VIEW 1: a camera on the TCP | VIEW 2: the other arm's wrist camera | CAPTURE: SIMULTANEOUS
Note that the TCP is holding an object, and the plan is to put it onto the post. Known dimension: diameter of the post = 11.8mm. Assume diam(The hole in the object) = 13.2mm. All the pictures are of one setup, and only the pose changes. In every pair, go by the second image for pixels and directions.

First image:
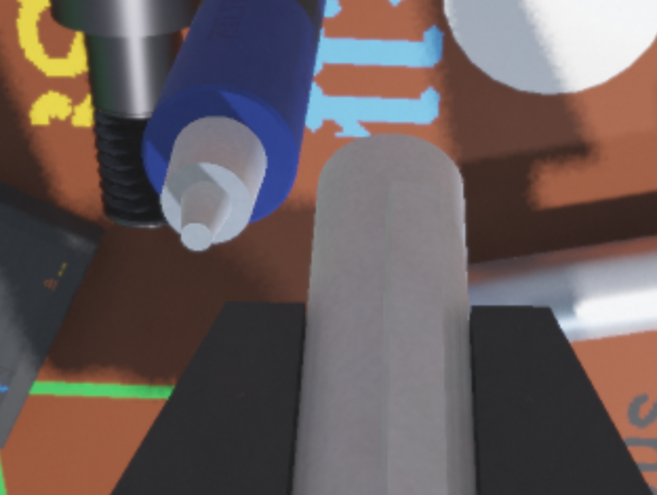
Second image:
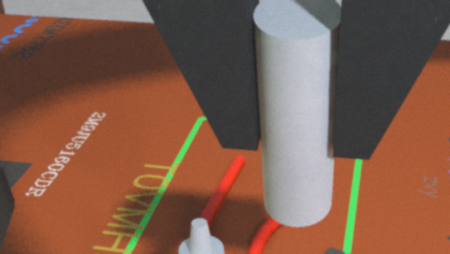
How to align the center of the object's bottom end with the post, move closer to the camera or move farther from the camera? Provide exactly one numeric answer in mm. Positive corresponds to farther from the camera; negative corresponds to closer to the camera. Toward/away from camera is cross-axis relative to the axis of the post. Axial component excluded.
-3

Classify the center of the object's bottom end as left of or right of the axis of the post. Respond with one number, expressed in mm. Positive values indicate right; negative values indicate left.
23

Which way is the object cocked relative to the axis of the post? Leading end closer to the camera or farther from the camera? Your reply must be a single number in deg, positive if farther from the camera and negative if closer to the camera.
13

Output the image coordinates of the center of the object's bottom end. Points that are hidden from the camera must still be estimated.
(297, 201)

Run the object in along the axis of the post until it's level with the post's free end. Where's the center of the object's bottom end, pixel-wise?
(297, 211)

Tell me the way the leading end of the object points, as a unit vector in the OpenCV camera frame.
[0.06, 0.67, 0.74]

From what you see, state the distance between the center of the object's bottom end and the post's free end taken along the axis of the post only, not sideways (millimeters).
3

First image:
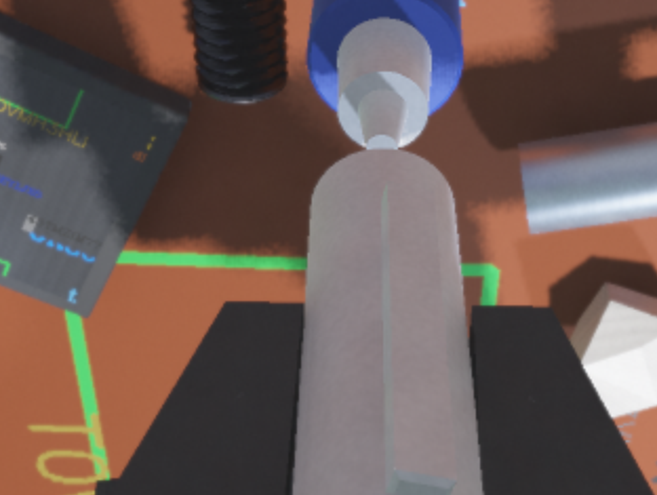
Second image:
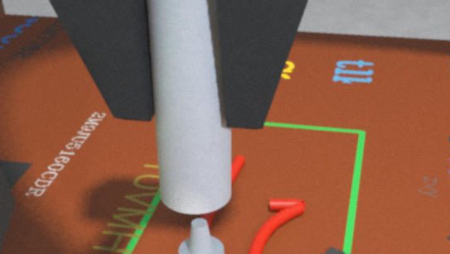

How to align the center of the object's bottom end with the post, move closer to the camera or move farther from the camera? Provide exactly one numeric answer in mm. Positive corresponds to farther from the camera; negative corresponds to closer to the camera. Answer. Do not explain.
2

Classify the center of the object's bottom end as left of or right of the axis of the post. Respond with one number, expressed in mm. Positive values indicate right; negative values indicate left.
0

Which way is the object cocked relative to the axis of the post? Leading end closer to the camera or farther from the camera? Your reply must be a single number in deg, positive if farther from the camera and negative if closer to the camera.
-2

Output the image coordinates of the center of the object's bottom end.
(196, 194)

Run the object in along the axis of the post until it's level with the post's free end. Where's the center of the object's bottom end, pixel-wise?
(198, 227)

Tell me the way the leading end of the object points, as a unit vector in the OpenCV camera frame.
[-0.01, 0.84, 0.55]

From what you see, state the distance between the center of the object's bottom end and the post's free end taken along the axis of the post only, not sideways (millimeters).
9

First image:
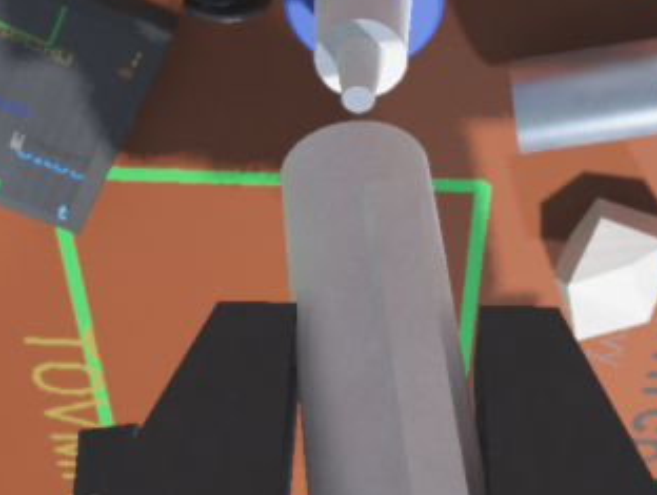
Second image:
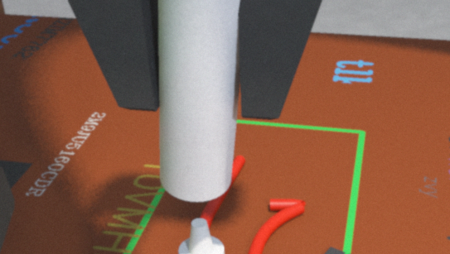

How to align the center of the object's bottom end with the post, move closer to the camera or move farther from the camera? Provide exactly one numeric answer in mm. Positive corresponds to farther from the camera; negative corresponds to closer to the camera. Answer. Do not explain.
0

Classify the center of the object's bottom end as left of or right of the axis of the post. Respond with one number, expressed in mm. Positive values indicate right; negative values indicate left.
0

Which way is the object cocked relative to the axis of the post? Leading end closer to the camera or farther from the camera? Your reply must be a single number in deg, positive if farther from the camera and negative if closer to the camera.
9

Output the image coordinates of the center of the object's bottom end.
(195, 177)

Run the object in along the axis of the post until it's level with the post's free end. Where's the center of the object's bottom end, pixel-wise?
(199, 223)

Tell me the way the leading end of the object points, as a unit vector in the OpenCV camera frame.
[-0.08, 0.72, 0.69]

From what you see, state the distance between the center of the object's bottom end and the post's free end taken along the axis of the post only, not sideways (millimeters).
13
